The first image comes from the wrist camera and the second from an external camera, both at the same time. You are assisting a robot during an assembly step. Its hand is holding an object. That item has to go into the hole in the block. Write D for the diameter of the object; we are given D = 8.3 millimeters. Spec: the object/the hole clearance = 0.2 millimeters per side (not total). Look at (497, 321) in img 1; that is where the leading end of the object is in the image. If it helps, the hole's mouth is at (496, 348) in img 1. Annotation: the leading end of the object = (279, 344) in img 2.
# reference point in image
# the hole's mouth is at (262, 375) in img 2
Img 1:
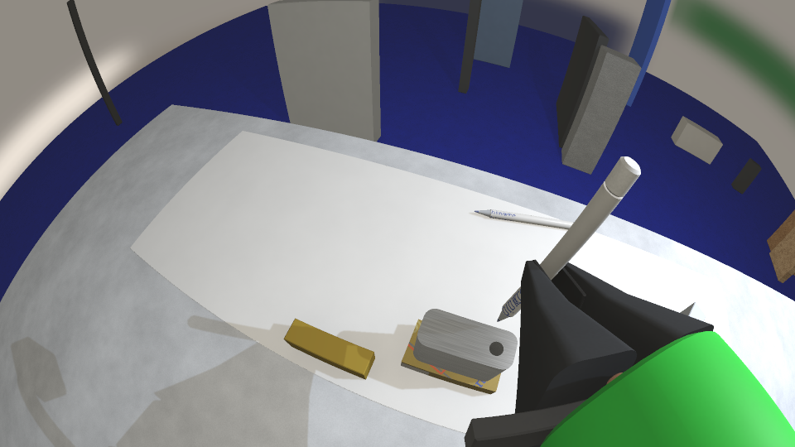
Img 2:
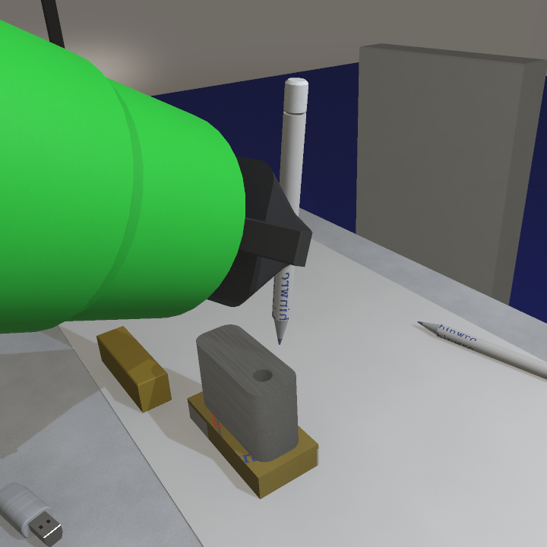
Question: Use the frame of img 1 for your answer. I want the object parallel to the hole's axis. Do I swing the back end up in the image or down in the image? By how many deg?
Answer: down, 1 degree

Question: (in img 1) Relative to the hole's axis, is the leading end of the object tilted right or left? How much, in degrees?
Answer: left, 6 degrees

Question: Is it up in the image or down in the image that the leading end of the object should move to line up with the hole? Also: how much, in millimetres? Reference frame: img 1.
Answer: down, 14.1 mm
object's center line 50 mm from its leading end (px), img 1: (540, 277)
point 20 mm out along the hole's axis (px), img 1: (507, 337)
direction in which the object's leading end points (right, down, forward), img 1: [-0.12, 0.63, 0.77]
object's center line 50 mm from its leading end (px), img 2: (286, 246)
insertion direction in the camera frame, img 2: [0.05, 0.89, 0.46]
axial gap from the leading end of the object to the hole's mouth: 8.1 mm
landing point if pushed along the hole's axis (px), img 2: (280, 358)
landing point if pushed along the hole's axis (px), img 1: (493, 326)

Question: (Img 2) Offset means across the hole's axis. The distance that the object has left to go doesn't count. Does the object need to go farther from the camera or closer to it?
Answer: Closer to the camera, by 11.3 mm.

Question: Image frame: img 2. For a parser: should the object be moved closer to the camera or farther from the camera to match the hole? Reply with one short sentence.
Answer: It should be moved closer to the camera.
